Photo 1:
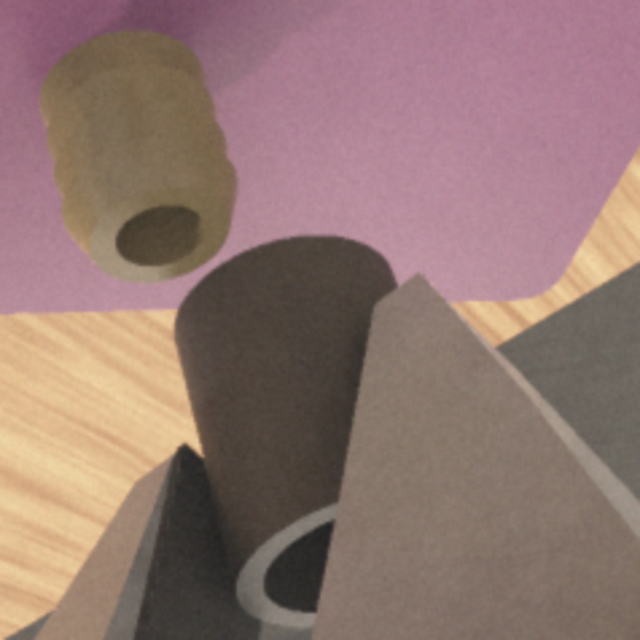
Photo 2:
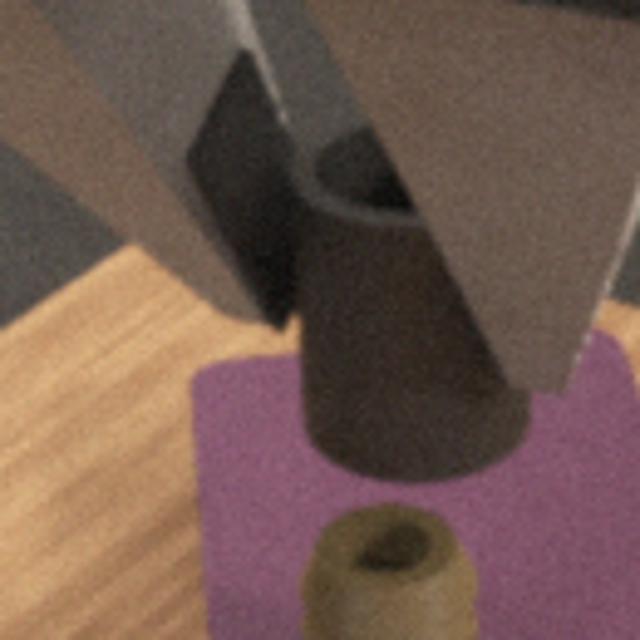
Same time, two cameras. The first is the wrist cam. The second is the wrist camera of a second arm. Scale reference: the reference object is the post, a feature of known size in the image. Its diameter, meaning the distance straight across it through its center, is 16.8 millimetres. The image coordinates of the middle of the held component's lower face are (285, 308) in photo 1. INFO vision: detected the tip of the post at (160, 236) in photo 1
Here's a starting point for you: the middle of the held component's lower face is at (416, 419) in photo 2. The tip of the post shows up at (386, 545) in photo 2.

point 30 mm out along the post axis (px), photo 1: (235, 520)
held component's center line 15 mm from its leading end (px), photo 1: (326, 441)
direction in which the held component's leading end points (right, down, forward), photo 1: [-0.27, -0.71, 0.65]
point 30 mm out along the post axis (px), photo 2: (373, 258)
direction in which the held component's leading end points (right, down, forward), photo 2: [0.03, 0.78, 0.62]
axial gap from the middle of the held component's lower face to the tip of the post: 5.3 mm
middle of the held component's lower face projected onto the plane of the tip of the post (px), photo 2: (418, 465)
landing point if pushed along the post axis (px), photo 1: (271, 266)
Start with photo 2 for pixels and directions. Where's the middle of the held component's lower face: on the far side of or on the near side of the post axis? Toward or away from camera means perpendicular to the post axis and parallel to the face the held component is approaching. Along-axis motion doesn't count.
far side
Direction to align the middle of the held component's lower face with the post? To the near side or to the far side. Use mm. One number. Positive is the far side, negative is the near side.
-12.5
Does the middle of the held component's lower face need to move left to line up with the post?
yes
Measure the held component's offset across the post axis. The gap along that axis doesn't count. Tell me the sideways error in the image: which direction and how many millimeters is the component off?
Right, 3.3 mm
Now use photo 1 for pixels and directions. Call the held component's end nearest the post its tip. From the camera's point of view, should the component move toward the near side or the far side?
Toward the near side.
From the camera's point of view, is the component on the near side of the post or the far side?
The far side.
